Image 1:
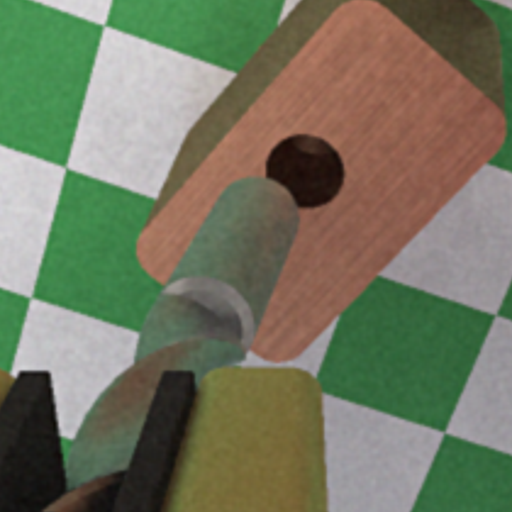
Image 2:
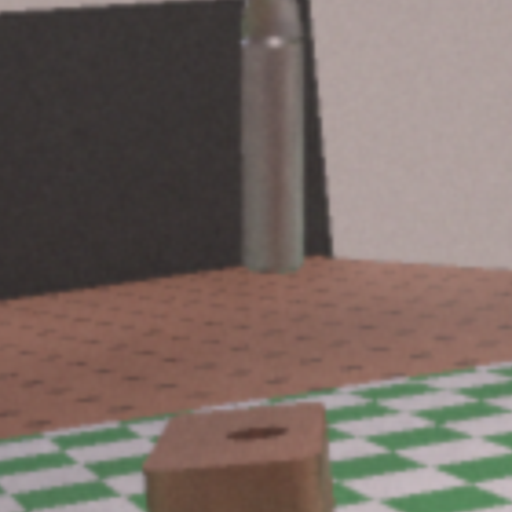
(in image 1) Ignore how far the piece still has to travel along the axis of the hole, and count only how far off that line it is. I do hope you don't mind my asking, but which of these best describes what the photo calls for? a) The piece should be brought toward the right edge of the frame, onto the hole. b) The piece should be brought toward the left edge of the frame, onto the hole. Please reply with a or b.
a
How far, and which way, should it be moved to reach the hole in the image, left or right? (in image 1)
4 mm right
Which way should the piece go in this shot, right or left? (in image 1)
It should go right.
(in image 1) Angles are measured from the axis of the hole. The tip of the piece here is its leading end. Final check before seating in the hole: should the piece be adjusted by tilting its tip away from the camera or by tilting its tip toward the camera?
It should be adjusted by tilting its tip 6° toward the camera.
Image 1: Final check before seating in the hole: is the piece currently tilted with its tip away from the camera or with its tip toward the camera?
It is tilted with its tip 6° away from the camera.
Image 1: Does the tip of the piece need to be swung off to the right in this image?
No.
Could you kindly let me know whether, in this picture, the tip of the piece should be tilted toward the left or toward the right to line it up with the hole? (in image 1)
The tip should be tilted toward the left.
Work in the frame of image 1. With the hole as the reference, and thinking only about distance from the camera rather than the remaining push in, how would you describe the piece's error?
Closer to the camera than the target
